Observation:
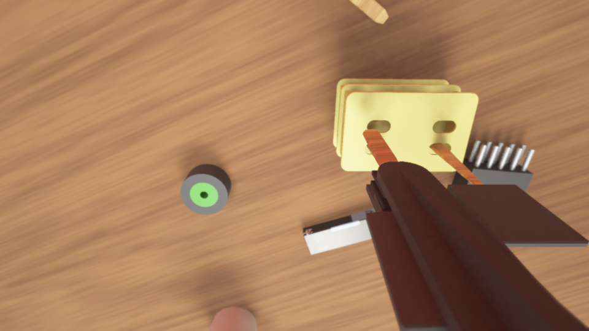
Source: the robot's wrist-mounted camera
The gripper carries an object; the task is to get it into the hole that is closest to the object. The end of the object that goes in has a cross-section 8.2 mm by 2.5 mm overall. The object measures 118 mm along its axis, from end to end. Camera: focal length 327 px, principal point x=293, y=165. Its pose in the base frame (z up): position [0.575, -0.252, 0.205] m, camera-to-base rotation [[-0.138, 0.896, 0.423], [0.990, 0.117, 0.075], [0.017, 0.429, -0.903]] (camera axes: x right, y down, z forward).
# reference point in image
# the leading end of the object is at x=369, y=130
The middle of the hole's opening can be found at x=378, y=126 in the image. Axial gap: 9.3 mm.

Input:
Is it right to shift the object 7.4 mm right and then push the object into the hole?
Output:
No. Swing the object's tail end 3° right, pivoting on its leading end. Turn it 7° clockwise, as seen from its tail end. Then make that move, and guide it straight in.
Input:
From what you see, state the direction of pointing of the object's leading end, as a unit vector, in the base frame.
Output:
[0.02, 0.05, -1.00]
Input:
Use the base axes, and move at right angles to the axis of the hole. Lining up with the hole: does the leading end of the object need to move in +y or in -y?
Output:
+y
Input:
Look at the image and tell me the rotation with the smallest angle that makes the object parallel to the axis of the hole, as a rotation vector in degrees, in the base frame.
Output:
[-3, 1, 0]
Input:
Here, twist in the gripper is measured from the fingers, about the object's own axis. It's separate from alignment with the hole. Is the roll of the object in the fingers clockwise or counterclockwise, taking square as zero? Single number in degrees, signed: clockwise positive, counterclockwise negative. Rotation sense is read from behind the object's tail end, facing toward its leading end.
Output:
-6
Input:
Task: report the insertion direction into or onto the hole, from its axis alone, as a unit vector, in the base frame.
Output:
[0.00, 0.00, -1.00]
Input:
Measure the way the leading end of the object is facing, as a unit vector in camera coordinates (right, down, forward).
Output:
[0.03, -0.41, 0.91]
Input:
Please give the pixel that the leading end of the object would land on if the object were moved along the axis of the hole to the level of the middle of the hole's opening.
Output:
x=365, y=124
